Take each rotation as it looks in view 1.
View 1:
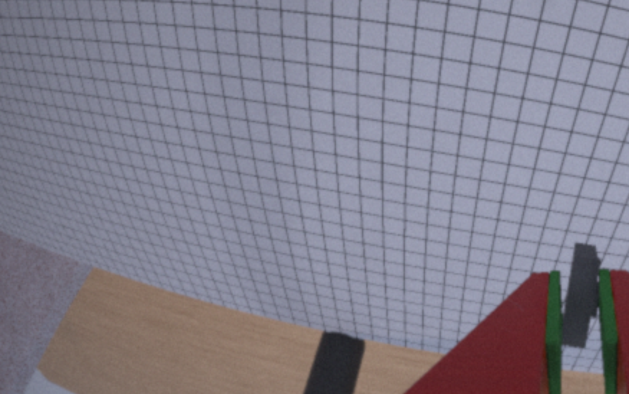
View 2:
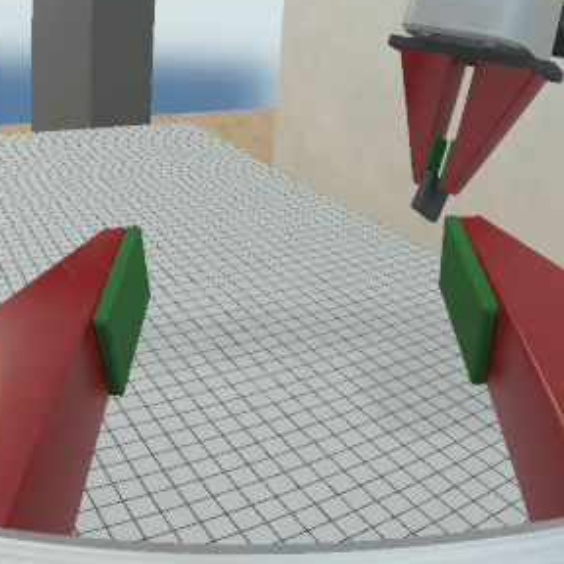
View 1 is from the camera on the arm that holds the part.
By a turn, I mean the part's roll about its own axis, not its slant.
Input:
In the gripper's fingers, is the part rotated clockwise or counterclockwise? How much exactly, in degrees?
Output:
Clockwise, 11°

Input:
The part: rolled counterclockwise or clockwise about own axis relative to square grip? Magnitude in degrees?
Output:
Clockwise, 11°
